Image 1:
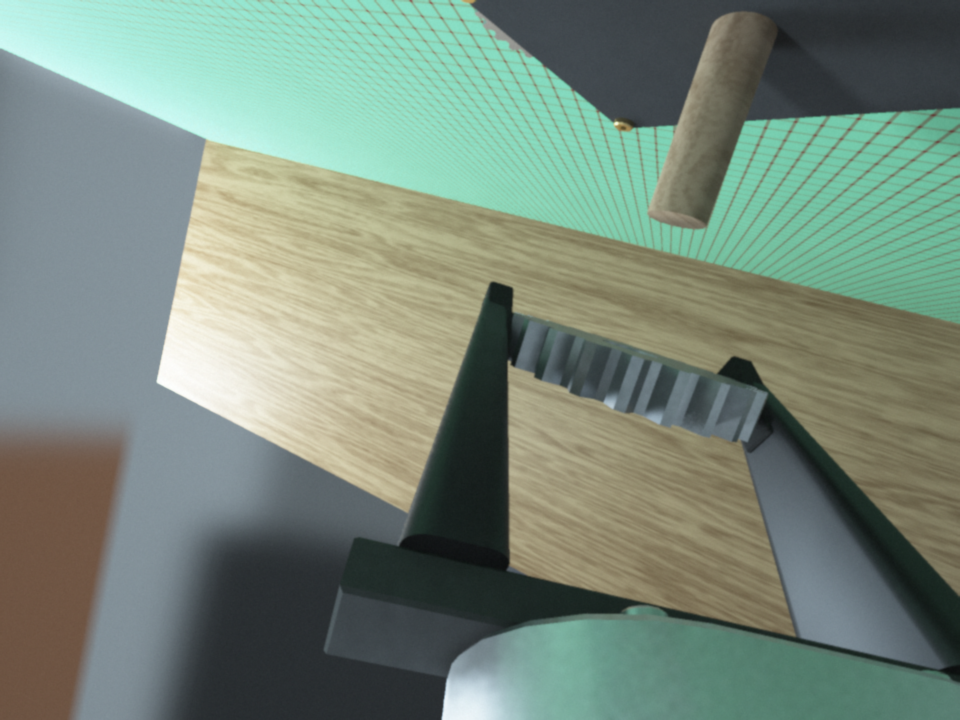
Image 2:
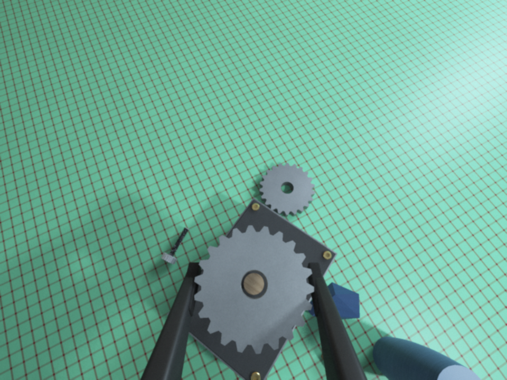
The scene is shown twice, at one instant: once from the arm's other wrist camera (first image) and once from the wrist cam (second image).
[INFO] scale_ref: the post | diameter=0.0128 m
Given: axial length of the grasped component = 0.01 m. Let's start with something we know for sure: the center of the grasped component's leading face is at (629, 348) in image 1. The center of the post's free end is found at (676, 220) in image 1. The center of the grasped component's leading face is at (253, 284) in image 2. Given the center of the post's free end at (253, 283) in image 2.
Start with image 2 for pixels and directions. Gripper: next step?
It's lined up and straight, so slide it straight on.
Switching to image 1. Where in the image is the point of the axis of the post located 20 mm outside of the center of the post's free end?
(644, 307)
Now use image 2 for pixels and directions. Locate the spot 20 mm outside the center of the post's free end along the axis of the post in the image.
(253, 283)
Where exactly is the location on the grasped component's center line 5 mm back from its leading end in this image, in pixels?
(253, 284)
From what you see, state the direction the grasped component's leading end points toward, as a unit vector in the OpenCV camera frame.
[0.00, 0.35, 0.94]
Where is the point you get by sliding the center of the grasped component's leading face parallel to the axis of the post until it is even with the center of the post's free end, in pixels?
(253, 283)
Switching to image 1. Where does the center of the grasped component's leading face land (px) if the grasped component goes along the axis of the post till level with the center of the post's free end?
(675, 219)
